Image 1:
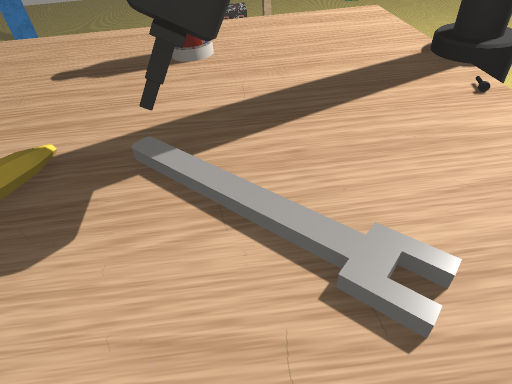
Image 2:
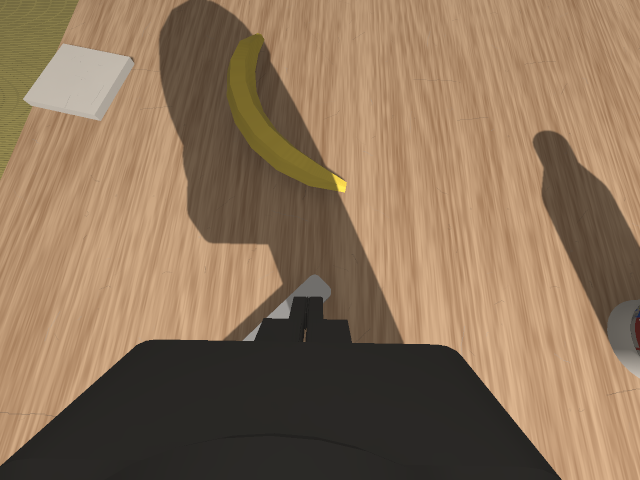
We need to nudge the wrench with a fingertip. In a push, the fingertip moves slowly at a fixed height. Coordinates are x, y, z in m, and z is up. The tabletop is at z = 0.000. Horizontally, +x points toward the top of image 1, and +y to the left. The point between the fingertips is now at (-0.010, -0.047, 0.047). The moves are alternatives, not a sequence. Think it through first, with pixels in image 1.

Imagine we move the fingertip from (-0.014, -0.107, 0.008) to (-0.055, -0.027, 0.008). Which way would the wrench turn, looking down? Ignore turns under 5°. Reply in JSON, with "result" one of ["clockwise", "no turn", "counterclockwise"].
Center of mass: (265, 208)
Path: (234, 147) to (117, 187)
Looking along the push, its line passes 0.071 m right of the center of mass.
Pushing on the right turns it counterclockwise.
Answer: {"result": "counterclockwise"}

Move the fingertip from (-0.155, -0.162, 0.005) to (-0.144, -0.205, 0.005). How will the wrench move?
Center of mass: (265, 208)
Path: (339, 314) to (423, 291)
Looking along the push, its line passes 0.079 m right of the center of mass.
Pushing on the right turns it counterclockwise.
Answer: It slides, and turns counterclockwise by about 10° (seen from above).

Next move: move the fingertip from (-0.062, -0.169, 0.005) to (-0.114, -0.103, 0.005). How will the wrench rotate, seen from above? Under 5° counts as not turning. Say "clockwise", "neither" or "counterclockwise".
Center of mass: (265, 208)
Path: (323, 186) to (219, 250)
Looking along the push, its line passes 0.009 m left of the center of mass.
Pushing on the left turns it clockwise.
Answer: clockwise

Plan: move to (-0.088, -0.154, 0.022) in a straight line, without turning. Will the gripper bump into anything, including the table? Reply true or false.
Path of the gripper's tip: (147, 103) to (305, 193)
Height above the table: 0.047 m to 0.022 m
Nothing is in the way.
Answer: false
